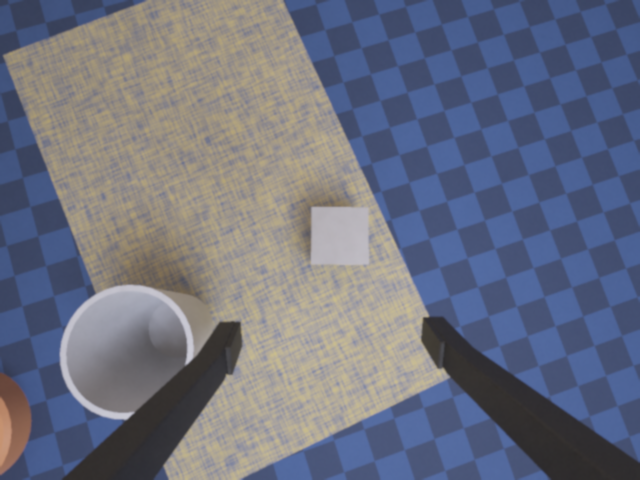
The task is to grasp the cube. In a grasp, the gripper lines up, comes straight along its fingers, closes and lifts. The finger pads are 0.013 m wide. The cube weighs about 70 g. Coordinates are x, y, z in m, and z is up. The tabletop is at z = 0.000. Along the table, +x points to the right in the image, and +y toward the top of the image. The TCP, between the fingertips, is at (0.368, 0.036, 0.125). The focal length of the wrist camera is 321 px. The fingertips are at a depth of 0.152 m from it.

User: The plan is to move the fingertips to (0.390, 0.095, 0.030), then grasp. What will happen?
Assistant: It's held firmly, and lifts cleanly.

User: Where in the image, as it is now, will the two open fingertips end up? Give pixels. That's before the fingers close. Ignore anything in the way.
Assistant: (296, 232) and (405, 230)

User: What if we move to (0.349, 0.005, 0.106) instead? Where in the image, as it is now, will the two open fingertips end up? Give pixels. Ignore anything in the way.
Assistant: (209, 387) and (373, 382)

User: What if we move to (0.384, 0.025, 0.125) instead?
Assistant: (274, 356) and (453, 351)
